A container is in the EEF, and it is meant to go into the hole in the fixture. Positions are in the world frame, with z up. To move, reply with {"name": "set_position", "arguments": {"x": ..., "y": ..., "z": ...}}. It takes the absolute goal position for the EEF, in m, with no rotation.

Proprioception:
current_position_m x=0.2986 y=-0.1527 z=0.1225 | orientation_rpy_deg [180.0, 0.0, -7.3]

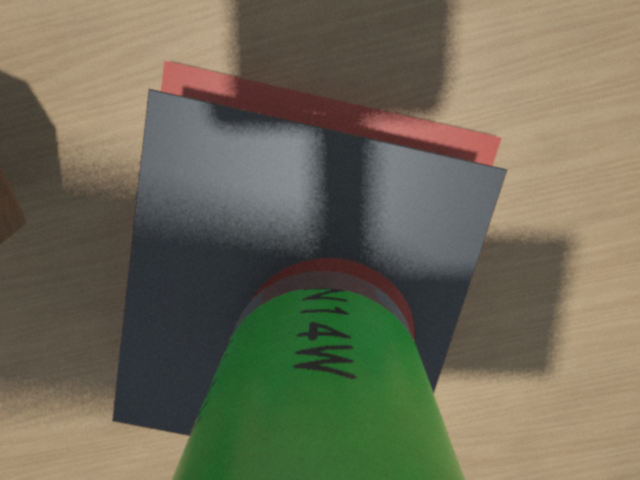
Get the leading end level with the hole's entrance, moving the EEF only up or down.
{"name": "set_position", "arguments": {"x": 0.2986, "y": -0.1527, "z": 0.1153}}

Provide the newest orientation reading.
[180.0, 0.0, -7.3]

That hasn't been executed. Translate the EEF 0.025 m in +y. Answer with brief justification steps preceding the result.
Now at x=0.2986 y=-0.1527 z=0.1225
Move by x=0.0000 y=0.0250 z=0.0000
x: 0.2986 + 0.0000 = 0.2986
y: -0.1527 + 0.0250 = -0.1277
z: 0.1225 + 0.0000 = 0.1225
So: {"name": "set_position", "arguments": {"x": 0.2986, "y": -0.1277, "z": 0.1225}}
